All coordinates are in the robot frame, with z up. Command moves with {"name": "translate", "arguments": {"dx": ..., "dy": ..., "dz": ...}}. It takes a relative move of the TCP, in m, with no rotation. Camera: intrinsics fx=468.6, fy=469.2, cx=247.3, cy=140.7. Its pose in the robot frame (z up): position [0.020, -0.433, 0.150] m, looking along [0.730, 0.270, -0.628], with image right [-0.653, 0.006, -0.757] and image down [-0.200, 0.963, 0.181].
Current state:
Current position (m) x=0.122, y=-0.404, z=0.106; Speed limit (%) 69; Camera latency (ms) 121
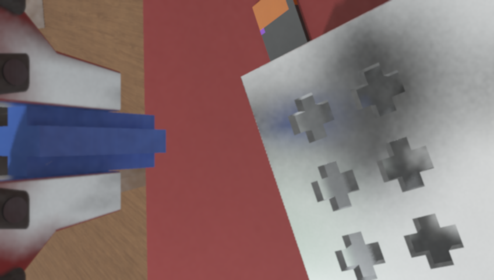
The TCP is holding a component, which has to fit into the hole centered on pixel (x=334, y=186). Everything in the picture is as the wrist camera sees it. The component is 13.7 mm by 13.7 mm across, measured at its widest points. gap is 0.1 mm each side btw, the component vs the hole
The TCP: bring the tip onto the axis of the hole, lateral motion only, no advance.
{"name": "translate", "arguments": {"dx": -0.038, "dy": 0.011, "dz": -0.010}}
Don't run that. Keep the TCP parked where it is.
{"name": "translate", "arguments": {"dx": 0.000, "dy": 0.000, "dz": 0.000}}
